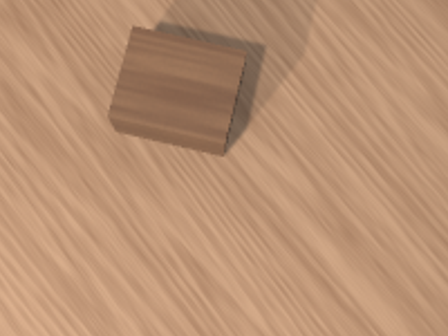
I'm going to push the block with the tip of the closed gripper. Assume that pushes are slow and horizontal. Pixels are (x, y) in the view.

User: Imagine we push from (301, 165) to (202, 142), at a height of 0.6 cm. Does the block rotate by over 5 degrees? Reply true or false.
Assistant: true
